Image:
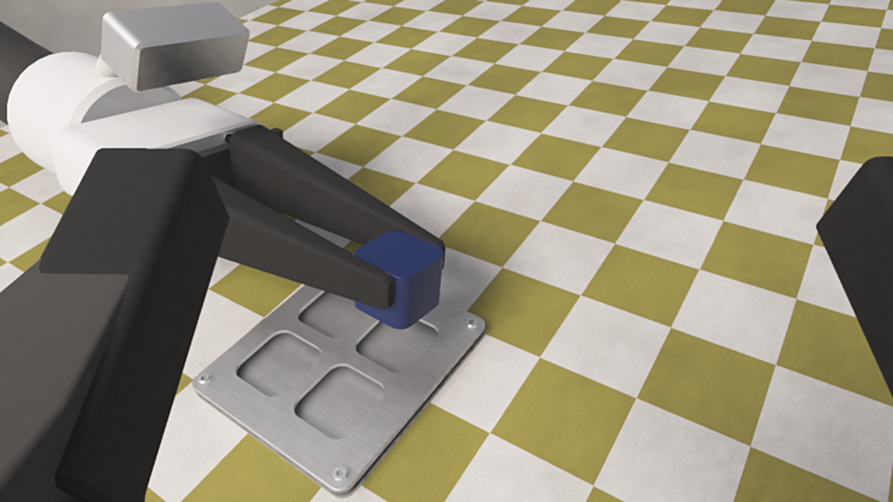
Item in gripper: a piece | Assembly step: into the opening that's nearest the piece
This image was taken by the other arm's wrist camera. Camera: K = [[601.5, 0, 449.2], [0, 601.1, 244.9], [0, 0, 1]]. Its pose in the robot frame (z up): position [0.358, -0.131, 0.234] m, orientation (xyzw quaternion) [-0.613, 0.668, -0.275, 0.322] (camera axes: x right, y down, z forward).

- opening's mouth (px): [396, 339]
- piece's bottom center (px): [397, 302]
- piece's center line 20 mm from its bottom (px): [398, 260]
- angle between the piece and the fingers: 90 deg
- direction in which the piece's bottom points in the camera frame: [-0.08, 0.85, 0.52]
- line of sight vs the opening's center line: 42 deg
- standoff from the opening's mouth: 25.4 mm
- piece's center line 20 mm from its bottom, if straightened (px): [389, 265]
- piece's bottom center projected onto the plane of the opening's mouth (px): [406, 344]
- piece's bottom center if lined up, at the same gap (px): [387, 297]
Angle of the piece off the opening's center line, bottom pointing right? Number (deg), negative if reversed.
-12
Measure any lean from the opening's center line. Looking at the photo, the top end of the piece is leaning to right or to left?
right
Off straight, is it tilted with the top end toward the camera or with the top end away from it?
Top away
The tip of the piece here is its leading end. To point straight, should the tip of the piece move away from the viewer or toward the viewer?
away
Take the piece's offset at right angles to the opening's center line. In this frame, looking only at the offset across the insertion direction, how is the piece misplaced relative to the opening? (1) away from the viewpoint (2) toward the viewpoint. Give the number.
2
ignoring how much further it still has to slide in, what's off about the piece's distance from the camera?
it's too close
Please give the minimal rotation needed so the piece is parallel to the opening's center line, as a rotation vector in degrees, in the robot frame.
[-10, -9, 0]
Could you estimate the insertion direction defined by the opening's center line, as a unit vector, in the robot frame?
[0.00, 0.00, -1.00]
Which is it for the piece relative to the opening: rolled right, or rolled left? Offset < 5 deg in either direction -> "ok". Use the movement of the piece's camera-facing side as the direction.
ok
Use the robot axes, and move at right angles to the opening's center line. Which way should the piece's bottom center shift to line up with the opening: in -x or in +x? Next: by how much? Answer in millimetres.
+x, 3.4 mm
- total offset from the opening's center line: 5.3 mm
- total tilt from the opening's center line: 13 deg
